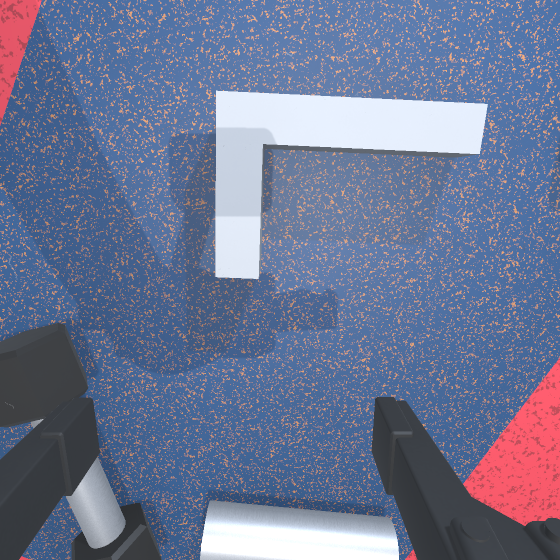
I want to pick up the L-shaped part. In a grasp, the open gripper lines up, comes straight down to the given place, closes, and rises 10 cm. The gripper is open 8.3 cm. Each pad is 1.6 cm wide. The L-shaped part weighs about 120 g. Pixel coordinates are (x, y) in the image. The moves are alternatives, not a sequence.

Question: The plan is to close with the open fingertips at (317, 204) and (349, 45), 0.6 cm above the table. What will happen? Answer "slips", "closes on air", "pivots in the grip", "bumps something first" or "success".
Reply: success

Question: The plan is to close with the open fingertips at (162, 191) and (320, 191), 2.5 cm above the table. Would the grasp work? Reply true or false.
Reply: true

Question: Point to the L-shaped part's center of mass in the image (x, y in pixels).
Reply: (308, 157)

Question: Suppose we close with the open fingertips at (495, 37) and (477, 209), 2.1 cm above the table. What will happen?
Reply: It's held firmly, and lifts cleanly.

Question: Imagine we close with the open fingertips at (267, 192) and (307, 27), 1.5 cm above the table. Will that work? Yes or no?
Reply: No

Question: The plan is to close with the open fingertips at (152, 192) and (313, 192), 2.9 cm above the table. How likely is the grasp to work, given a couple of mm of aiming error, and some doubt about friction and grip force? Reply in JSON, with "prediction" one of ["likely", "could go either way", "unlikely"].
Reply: {"prediction": "could go either way"}
